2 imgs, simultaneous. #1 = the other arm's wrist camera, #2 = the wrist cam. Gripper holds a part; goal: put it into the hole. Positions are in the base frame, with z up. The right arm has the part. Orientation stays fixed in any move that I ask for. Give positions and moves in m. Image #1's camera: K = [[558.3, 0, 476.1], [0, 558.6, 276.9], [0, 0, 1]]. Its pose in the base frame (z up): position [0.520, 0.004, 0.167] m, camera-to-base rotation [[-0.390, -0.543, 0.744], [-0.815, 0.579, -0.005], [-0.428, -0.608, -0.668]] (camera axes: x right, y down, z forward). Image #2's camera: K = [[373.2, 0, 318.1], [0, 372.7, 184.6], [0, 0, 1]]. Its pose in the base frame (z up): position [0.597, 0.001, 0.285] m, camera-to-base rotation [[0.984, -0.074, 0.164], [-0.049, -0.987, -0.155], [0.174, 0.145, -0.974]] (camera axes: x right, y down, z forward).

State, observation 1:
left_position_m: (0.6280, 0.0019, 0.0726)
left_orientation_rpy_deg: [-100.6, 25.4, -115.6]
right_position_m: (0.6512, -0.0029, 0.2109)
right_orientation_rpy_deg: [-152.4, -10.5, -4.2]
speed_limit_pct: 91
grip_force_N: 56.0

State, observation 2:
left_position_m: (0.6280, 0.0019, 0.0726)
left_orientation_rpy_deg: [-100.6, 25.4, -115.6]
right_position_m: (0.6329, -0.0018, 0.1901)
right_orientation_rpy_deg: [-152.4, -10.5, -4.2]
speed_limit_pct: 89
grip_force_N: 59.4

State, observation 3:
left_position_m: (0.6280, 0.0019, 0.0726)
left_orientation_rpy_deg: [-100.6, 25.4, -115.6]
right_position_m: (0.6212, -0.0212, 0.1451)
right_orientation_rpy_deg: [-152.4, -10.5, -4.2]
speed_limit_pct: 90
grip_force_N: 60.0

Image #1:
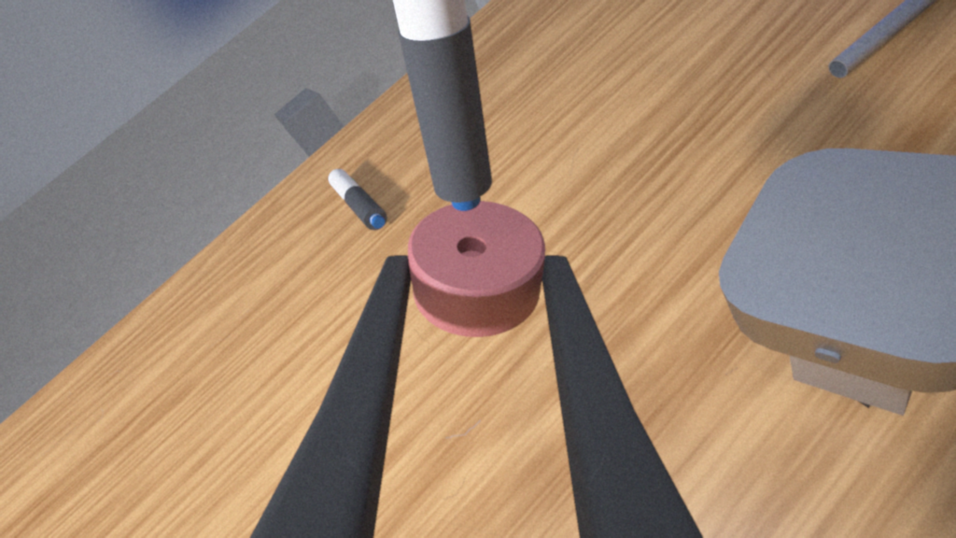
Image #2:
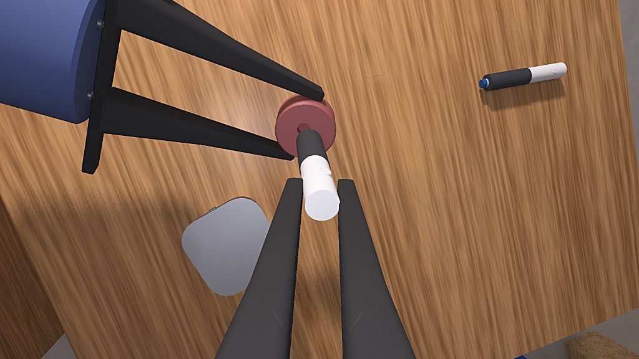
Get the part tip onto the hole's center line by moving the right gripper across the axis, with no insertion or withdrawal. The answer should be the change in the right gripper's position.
(-0.0026, 0.0001, -0.0005)
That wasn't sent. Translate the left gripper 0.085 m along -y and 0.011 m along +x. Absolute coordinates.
(0.6390, -0.0831, 0.0726)
